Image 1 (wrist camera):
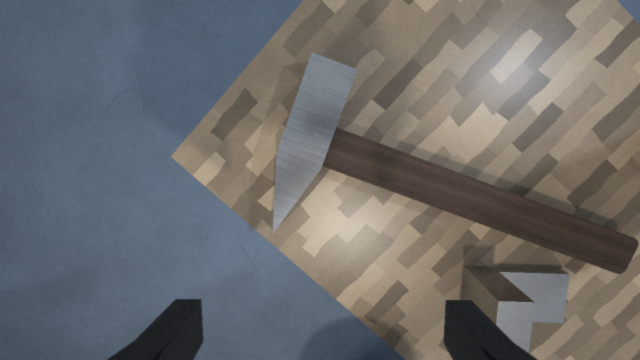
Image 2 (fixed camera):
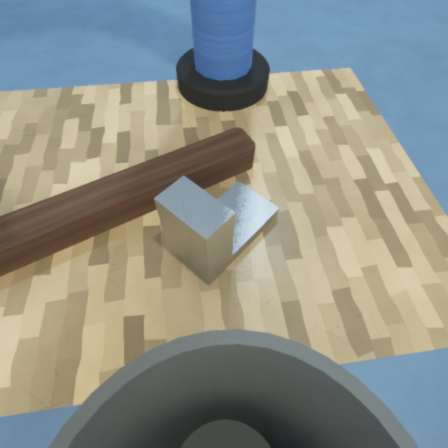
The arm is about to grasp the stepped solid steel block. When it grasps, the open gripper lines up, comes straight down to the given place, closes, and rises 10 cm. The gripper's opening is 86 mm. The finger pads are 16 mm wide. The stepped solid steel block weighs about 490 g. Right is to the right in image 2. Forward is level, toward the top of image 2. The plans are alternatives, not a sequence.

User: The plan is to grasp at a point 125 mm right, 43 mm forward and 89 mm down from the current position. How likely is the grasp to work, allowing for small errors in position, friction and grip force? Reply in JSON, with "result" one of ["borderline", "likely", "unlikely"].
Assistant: {"result": "likely"}

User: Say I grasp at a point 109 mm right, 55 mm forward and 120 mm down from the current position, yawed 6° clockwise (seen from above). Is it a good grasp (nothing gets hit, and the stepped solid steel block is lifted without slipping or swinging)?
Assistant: Yes.

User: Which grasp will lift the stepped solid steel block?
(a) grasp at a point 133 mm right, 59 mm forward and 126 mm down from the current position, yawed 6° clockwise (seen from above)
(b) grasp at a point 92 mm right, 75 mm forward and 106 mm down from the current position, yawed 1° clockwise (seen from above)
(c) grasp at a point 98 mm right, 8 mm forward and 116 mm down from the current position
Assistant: (a)

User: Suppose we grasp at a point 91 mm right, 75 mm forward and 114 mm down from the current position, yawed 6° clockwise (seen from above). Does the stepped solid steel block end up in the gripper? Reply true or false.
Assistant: false

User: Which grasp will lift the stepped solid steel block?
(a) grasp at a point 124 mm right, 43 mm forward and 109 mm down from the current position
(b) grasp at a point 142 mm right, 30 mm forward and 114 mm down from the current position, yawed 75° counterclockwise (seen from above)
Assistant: (a)

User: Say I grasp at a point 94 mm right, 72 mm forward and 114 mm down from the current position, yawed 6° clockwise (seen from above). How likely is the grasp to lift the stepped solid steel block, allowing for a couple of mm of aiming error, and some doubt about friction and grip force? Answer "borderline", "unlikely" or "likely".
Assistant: borderline

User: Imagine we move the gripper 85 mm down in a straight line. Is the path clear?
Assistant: Yes.
